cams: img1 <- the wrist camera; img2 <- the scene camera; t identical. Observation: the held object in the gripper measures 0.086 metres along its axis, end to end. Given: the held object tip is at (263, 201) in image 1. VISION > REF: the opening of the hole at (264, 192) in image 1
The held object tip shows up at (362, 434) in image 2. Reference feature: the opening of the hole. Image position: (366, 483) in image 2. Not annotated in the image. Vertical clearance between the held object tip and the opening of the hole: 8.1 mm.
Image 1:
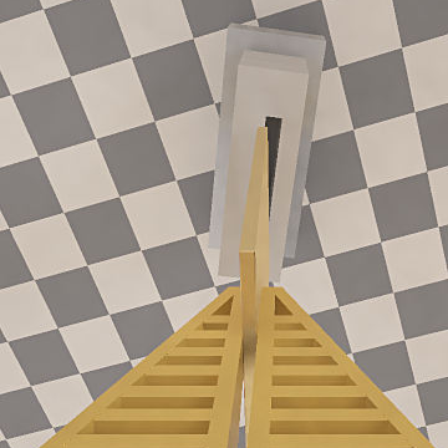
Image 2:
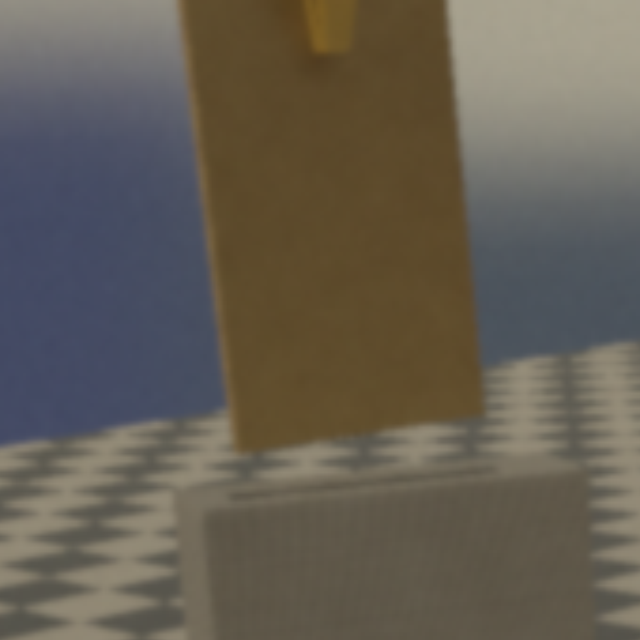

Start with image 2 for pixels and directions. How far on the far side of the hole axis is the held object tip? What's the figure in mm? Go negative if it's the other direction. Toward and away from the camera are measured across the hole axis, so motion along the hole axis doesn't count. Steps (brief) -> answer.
Image 2: tip at (362, 434), hole at (366, 483)
Image 1: tip at (263, 201), hole at (264, 192)
Let g be the gap along the axis, d the offset away from image 2's camera, and s the offset to the right in image 2
s ≈ 0.0 mm
In image 2 it looks 8.0 mm out along the axis: 0.98 g + 0.18 d = 8.0
In image 1 it looks -0.1 mm across the axis (right is positive): -0.94 d + 0.34 s = -0.1
Solving: g = 8.1 mm, d = 0.1 mm
=> 0.1
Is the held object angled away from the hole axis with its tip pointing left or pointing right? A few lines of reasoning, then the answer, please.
Tip at (362, 434)
50 mm back along its center line: (328, 120)
If it were straight, that would be at (340, 119)
The difference has a component of 11.9 px left
At about 6.41 px/mm, that's 11.9 / 6.41 = 1.9 mm
Its tail end leans asin(1.9 / 50) = 2° that way, so its tip points right
=> right
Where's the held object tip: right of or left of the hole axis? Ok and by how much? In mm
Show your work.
Tip at (362, 434), hole at (366, 483)
Gap along the axis ≈ 8.1 mm
Pushed straight in, it lands at (366, 482)
Its miss has a component of 0.2 px left
Scale that way ≈ 6.12 px/mm
Offset = 0.2 / 6.12 = 0.0 mm
=> 0.0 mm
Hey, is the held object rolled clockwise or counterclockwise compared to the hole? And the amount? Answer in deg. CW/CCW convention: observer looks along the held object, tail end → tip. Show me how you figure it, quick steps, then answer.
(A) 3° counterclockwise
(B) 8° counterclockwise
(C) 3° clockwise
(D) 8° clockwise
Across its tip, its midline runs from (236, 454) to (481, 414)
Matched to the hole, that would run from (230, 452) to (488, 416)
So it's rolled about 8° counterclockwise
=> B
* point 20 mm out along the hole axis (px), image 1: (263, 214)
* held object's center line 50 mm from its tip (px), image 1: (257, 275)
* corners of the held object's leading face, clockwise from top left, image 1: (257, 126), (267, 126), (269, 268), (260, 268)
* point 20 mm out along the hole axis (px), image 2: (357, 361)
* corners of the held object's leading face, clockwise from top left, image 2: (233, 453), (477, 413), (485, 415), (240, 455)
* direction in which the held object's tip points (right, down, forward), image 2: [0.06, 0.95, 0.31]
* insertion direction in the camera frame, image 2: [0.02, 0.96, 0.30]
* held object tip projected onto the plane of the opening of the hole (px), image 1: (264, 192)
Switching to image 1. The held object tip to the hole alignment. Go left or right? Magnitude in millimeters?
right, 0.1 mm
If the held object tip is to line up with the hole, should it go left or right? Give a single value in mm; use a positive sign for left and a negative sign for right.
-0.1
